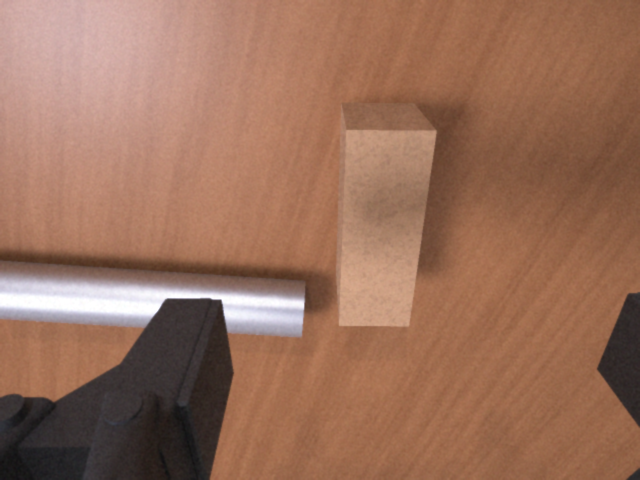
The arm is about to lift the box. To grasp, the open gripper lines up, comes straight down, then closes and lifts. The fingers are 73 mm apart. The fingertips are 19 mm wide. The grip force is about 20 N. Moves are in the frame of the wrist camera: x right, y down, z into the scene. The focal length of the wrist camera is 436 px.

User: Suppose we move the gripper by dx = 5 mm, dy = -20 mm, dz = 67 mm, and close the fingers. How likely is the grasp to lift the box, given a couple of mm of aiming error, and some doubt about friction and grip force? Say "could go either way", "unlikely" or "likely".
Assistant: likely
